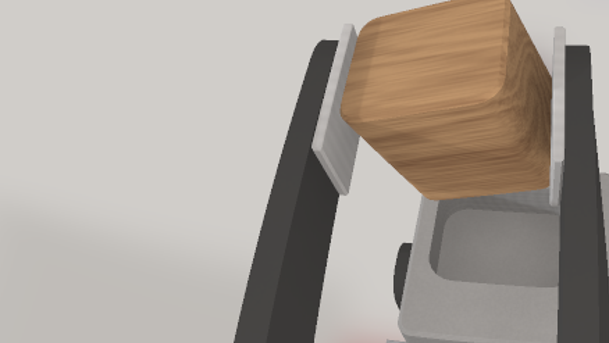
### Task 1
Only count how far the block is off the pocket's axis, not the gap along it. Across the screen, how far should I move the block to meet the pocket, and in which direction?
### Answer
2 mm to the right
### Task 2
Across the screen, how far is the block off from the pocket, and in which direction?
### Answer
2 mm to the left
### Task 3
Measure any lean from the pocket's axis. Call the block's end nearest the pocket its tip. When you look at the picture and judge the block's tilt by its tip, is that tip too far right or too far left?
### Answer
The tip is too far right.
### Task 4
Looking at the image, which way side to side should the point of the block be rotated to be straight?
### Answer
Left
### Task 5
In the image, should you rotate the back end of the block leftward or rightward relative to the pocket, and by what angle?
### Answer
Rightward, 20°
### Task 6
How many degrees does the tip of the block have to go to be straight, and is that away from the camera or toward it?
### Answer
4°, toward the camera
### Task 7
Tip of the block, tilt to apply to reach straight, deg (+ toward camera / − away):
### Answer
4°
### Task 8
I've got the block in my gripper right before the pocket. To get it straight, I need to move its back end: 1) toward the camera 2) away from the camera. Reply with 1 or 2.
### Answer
2
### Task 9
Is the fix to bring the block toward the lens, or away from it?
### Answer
Toward the lens, 5 mm.
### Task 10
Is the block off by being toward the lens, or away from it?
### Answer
Away from the lens, 5 mm.
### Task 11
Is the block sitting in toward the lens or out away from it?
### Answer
out
